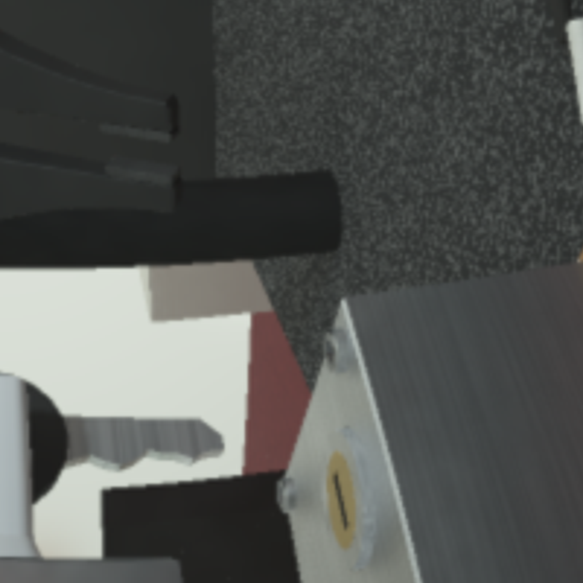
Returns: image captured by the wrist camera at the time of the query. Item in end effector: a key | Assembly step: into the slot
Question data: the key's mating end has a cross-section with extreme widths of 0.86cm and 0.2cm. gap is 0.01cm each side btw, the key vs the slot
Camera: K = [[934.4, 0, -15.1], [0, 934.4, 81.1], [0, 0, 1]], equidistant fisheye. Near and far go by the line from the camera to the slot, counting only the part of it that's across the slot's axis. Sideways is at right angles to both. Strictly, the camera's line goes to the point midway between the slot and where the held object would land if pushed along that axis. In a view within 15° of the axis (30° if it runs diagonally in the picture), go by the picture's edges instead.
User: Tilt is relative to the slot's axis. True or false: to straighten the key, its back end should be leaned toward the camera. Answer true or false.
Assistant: false
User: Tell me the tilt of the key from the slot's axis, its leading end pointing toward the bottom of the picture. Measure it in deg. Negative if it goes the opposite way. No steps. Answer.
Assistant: 5
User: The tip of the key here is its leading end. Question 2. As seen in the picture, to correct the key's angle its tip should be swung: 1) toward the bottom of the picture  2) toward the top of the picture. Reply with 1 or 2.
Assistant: 2
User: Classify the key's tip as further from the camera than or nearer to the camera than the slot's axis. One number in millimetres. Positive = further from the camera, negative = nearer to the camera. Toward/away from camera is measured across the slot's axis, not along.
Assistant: 4.9
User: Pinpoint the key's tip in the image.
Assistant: (221, 445)
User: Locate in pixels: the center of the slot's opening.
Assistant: (340, 500)
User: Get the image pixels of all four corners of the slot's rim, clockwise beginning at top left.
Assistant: (336, 469), (348, 524), (345, 530), (333, 476)
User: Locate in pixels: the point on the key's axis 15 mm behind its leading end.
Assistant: (122, 445)
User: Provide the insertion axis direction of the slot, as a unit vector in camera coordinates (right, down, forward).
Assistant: [0.99, -0.08, -0.07]
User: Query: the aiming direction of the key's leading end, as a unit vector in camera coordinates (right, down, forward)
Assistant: [0.99, 0.08, 0.06]
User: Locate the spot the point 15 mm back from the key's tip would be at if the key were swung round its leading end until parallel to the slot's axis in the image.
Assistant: (119, 455)
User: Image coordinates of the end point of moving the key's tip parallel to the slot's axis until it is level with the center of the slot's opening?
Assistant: (325, 432)
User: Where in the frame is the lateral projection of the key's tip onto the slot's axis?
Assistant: (232, 514)
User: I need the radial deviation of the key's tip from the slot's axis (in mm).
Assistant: 11.4 mm
